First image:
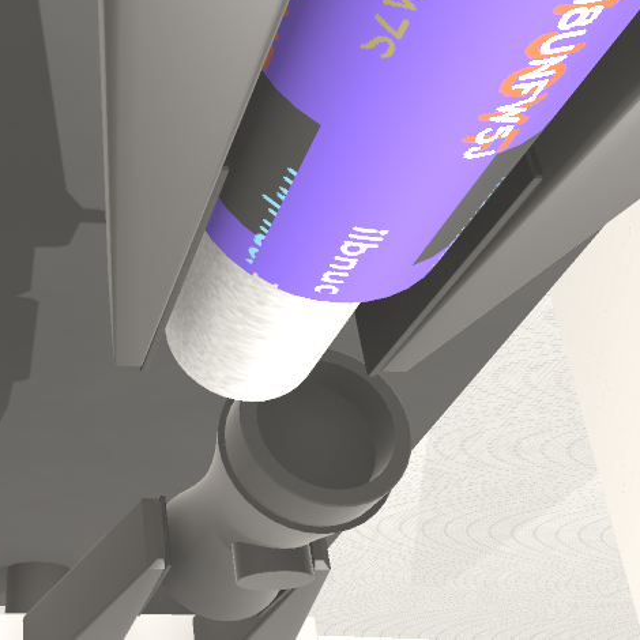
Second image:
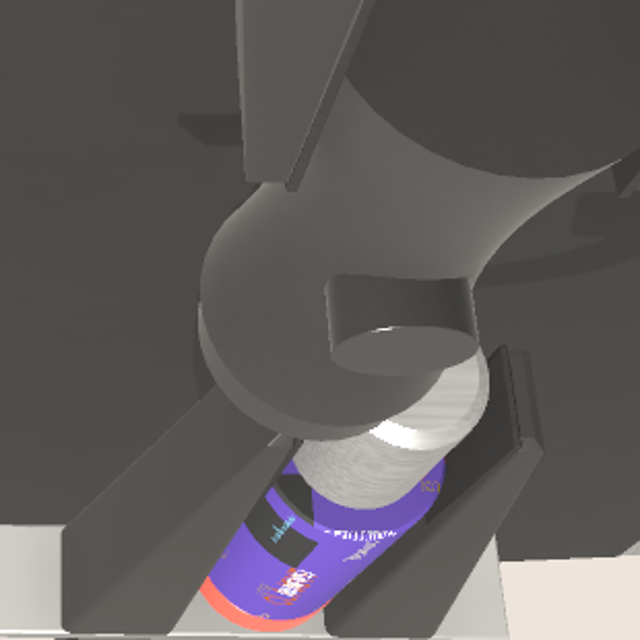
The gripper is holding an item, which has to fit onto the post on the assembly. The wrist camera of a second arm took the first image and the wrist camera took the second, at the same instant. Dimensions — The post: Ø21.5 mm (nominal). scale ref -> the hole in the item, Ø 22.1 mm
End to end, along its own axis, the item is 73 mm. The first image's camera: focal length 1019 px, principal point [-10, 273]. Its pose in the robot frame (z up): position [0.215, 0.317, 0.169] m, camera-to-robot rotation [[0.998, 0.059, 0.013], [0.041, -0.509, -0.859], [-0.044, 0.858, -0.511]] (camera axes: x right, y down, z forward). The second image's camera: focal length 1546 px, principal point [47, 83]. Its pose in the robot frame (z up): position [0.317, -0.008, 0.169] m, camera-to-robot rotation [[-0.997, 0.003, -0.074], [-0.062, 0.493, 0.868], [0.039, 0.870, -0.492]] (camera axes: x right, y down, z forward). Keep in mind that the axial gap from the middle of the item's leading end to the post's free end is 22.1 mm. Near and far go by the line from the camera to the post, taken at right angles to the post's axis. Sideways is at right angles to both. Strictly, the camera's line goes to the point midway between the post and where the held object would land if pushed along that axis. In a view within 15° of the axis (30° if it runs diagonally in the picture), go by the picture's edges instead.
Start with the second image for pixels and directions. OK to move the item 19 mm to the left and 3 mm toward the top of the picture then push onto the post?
No. That move goes the wrong way. Shift the item 19 mm to the right and 3 mm toward the top of the picture. Then slide it straight on.

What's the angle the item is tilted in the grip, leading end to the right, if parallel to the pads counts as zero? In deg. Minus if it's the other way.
-1
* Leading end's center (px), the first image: [325, 422]
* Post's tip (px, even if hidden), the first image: [237, 337]
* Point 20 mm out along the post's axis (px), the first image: [206, 395]
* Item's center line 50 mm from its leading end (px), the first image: [245, 519]
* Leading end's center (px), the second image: [310, 330]
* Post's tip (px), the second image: [415, 367]
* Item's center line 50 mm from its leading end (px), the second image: [424, 141]
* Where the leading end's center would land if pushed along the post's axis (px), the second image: [275, 388]
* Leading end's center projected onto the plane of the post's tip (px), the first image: [376, 361]
